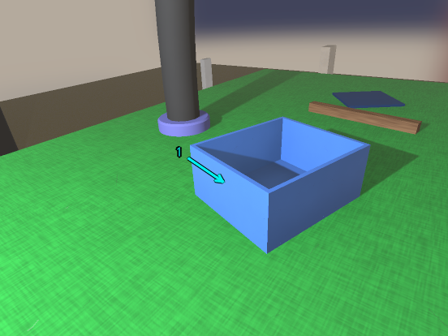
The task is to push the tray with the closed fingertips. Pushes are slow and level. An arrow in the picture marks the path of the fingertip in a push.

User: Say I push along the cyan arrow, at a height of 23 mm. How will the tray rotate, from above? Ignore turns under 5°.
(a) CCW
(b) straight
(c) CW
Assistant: a

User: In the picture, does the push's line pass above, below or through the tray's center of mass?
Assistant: Below it

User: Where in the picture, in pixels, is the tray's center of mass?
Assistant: [276, 177]

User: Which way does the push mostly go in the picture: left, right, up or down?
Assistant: right

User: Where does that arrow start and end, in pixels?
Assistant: From [188, 158] to [222, 181]
